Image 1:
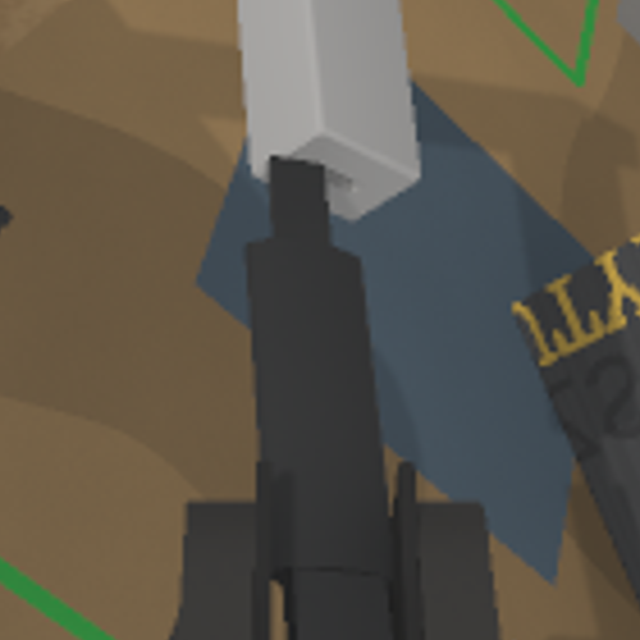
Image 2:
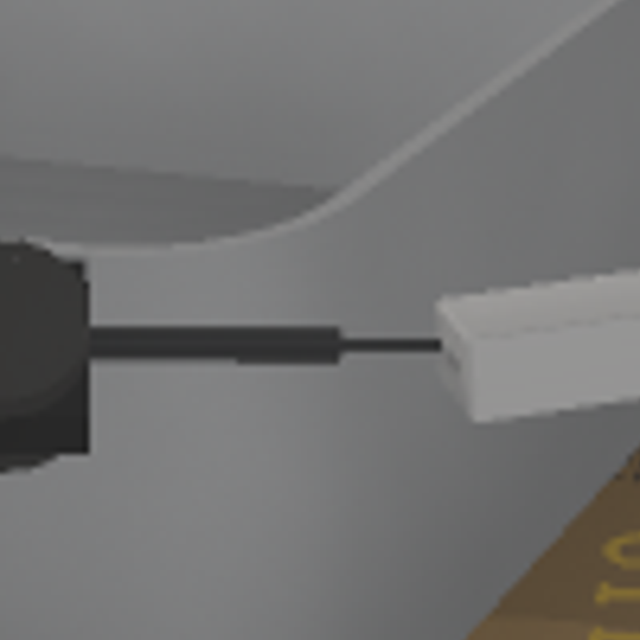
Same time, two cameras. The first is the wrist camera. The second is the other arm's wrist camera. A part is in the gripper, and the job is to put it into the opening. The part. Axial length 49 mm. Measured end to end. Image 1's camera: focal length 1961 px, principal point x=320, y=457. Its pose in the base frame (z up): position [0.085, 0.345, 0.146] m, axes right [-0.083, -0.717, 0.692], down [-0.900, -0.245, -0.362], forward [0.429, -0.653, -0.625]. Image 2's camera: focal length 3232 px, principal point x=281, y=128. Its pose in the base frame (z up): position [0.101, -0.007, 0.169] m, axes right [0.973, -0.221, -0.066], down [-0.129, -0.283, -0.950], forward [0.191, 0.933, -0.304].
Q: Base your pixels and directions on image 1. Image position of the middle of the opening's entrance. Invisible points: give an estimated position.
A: x=337, y=179
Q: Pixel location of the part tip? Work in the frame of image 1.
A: x=295, y=163
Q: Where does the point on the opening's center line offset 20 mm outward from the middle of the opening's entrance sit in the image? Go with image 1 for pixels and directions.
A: x=361, y=411
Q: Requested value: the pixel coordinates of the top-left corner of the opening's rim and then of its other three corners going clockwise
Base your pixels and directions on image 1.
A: x=308, y=173, x=322, y=164, x=365, y=185, x=352, y=193
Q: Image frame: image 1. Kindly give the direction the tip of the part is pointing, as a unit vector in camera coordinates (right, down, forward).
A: [-0.08, -0.82, 0.57]
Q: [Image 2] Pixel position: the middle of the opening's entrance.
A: x=453, y=361
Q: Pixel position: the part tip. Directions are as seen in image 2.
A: x=437, y=346
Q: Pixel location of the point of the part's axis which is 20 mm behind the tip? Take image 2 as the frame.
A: x=216, y=344
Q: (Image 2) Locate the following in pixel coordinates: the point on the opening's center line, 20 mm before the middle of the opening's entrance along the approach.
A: x=233, y=393
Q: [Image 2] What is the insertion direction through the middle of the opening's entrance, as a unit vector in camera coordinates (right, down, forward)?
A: [0.97, -0.13, 0.19]
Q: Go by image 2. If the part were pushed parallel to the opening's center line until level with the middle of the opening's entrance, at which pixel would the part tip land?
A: x=440, y=345
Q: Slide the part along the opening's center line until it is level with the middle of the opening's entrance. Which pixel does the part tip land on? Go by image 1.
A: x=294, y=160
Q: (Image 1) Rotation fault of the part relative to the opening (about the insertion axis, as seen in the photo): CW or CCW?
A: CCW
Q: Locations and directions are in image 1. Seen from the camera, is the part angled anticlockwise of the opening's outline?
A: Yes
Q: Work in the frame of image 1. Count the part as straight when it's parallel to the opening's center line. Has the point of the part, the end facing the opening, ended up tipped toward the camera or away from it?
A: Away from it
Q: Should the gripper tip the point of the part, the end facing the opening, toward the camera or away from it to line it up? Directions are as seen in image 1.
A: Toward the camera
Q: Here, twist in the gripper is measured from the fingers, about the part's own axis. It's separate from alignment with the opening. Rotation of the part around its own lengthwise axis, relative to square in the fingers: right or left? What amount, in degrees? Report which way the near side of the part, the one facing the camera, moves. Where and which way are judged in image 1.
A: Hard to tell from this view: probably between 6 degrees left and 29 degrees right. I'd look again from closer, or from another side.
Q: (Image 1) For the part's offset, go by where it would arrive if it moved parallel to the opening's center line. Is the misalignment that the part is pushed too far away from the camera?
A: No
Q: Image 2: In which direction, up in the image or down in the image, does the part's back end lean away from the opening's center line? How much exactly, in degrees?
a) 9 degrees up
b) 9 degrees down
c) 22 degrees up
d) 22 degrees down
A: a
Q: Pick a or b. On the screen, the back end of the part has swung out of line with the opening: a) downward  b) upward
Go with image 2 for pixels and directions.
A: b
